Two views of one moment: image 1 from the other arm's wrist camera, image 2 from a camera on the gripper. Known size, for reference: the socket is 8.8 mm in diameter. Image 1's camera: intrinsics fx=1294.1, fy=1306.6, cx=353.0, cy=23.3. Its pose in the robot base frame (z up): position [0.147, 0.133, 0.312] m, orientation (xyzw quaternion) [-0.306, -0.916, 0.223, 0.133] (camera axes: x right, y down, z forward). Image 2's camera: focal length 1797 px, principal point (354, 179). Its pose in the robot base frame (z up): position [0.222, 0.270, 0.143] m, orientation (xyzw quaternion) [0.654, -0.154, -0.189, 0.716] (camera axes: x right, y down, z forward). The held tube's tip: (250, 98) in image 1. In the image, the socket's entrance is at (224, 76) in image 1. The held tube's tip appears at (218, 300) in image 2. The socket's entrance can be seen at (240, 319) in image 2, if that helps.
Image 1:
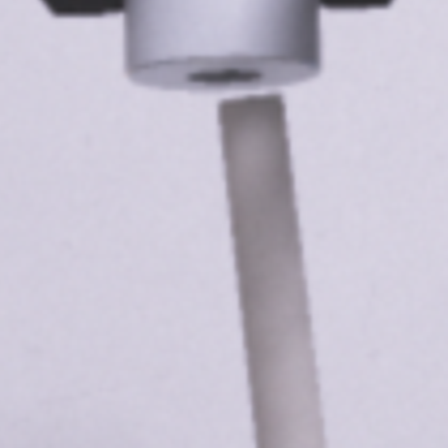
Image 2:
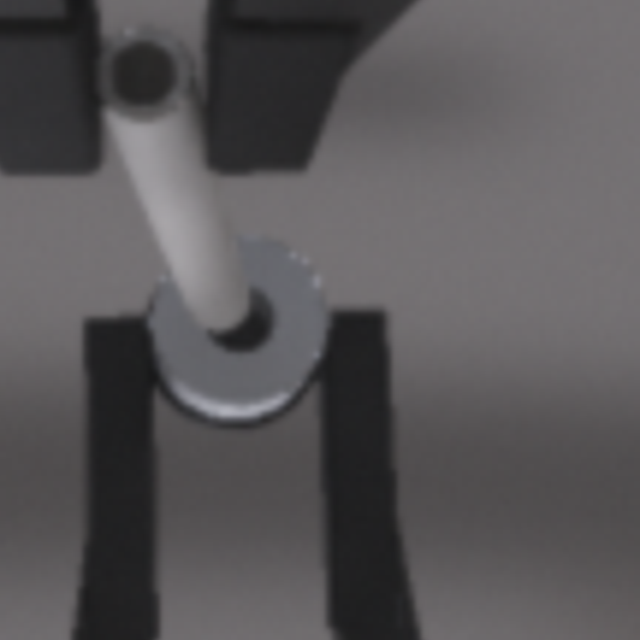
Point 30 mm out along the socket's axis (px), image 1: (231, 356)
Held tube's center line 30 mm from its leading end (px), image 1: (282, 371)
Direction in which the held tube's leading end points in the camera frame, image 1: [-0.13, -0.98, 0.14]
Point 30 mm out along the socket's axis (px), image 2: (252, 284)
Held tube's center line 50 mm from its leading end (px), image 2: (185, 202)
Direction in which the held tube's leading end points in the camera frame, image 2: [-0.01, 0.26, 0.97]
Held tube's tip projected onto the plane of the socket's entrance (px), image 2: (217, 302)
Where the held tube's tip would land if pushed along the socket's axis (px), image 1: (249, 79)
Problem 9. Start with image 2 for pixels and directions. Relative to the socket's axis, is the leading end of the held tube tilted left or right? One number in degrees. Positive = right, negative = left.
+5
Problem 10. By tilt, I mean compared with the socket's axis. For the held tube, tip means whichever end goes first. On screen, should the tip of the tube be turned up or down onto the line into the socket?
up
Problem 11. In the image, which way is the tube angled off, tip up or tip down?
Tip down
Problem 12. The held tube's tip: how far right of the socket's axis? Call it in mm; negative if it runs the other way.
-3
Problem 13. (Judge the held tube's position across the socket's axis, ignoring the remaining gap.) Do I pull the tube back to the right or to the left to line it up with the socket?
right
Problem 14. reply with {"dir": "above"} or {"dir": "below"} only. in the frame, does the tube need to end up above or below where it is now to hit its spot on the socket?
{"dir": "below"}
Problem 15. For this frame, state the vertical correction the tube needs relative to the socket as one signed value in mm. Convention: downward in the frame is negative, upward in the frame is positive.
-2 mm
